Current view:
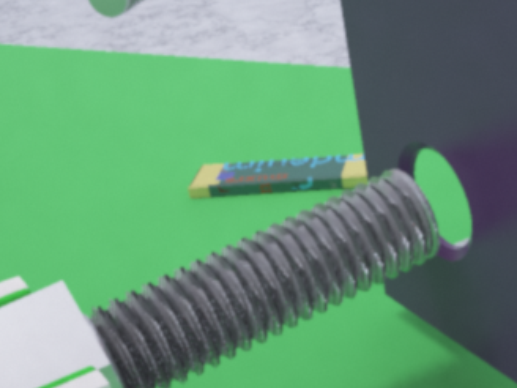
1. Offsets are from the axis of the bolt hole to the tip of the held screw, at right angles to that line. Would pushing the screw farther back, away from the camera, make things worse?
Yes

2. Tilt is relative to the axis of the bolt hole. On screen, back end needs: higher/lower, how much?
Higher, 3°

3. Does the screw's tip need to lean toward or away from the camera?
It needs to lean away from the camera.
